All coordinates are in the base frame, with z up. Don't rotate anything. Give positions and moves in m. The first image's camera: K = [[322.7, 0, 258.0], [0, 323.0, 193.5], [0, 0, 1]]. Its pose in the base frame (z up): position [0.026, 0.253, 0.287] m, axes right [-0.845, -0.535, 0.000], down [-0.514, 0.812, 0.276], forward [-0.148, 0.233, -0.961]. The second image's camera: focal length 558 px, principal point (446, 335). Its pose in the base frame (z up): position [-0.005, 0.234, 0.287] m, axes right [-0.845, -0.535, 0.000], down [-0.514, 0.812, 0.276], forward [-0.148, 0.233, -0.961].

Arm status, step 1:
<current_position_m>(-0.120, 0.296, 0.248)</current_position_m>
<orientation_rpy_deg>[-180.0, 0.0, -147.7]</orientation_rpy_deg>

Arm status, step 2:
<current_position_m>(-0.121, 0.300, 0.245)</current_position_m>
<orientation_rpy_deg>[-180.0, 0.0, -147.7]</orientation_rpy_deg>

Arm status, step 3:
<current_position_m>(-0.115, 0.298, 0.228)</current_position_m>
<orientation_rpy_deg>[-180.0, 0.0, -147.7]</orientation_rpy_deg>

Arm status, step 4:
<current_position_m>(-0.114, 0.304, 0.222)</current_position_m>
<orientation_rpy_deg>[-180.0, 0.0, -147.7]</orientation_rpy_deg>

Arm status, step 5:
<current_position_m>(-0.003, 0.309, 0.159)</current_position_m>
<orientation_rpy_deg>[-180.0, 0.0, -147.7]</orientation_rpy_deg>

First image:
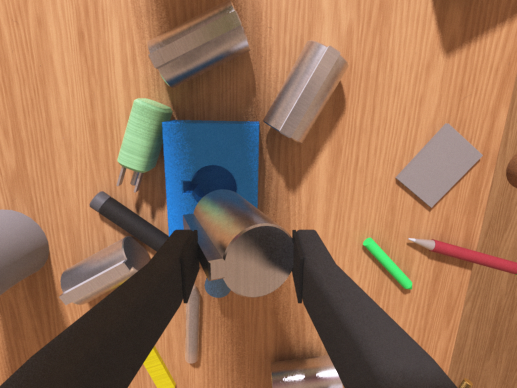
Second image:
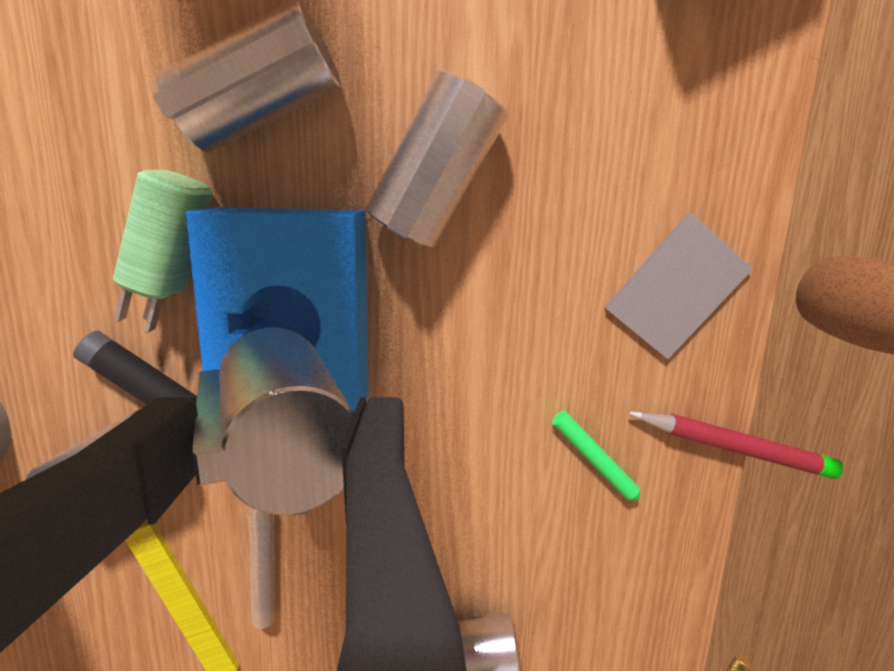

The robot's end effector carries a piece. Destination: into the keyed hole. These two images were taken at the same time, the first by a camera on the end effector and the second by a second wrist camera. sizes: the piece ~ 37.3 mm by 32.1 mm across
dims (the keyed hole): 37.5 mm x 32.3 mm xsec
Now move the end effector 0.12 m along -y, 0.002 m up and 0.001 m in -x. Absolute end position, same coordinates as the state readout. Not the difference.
(-0.004, 0.189, 0.161)
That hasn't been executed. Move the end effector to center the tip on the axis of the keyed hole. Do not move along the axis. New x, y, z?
(0.008, 0.311, 0.159)
